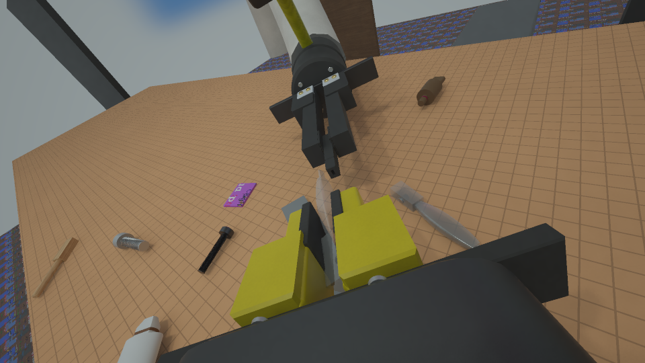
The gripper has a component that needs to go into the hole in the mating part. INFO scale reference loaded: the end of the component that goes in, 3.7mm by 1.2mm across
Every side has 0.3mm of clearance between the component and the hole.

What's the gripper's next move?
Swing the component's tail end 4° left, pivoting on its tip. Roll it 25° clockwise, as seen from its tail end. Move the component 7.6 mm right and 2.5 mm away from the camera. Then slide it straight in.

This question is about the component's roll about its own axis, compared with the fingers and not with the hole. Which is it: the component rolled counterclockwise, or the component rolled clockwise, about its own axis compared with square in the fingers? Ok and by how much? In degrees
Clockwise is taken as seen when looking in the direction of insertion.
Hard to tell from this view: somewhere between 14° counterclockwise and 65° counterclockwise. I'd look again from closer, or from another side.
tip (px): [320, 171]
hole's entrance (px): [333, 172]
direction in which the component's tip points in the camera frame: [-0.12, -0.63, 0.77]
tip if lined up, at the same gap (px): [333, 173]
